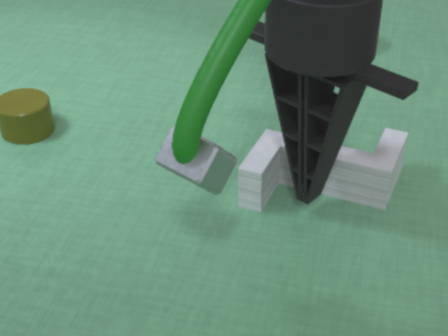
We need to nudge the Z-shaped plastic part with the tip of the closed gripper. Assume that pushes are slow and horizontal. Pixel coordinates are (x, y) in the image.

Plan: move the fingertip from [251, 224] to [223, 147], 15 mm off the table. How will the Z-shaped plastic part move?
It slides, and turns clockwise by about 30° (seen from above).
